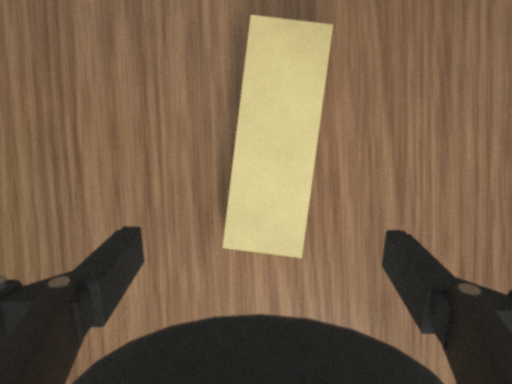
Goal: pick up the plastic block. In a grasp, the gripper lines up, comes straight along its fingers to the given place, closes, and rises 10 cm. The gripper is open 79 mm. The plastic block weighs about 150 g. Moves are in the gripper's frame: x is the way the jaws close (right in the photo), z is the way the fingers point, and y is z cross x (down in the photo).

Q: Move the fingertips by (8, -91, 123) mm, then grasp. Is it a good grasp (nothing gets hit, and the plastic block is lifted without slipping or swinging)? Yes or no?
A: No

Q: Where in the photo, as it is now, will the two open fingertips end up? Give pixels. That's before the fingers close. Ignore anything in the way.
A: (210, 2) and (350, 3)

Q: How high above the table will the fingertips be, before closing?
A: 29 mm
